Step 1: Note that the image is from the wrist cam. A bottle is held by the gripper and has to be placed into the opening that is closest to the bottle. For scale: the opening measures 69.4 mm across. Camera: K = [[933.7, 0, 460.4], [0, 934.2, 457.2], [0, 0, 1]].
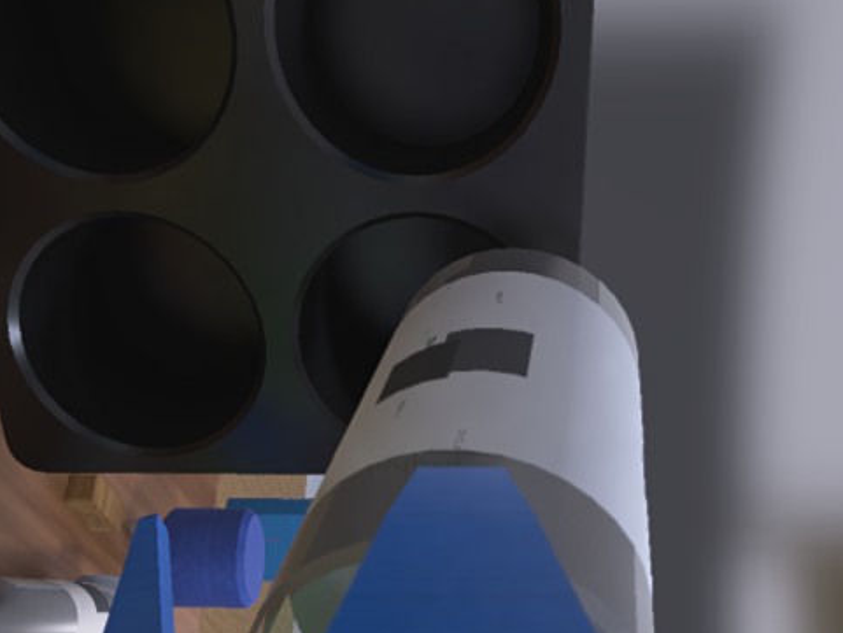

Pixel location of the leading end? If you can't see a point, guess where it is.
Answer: (515,362)

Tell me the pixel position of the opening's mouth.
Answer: (419,343)

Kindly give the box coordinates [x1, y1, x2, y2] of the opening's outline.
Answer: [297, 220, 540, 452]

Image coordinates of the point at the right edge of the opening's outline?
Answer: (541,348)

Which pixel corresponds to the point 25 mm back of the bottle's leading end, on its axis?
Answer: (506,405)

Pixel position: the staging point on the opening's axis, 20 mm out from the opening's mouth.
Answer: (414,367)

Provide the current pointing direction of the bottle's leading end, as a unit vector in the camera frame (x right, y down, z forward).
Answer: [0.14, -0.51, 0.85]

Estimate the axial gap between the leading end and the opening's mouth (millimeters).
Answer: 13 mm

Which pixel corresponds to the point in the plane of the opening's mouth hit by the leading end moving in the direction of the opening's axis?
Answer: (513,346)

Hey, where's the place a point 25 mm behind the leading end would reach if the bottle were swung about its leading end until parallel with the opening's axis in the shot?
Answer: (518,397)

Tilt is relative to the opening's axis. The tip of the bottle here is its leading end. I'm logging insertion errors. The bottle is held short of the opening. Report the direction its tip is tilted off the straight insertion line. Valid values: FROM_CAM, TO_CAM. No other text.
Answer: TO_CAM

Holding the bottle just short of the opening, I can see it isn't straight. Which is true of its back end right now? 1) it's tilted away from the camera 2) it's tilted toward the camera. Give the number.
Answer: 1

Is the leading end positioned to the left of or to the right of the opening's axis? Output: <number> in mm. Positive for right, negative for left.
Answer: 27

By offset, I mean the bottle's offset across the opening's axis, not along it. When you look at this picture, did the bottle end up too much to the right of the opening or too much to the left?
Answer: right

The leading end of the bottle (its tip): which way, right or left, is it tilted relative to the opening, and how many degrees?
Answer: Right, 6°
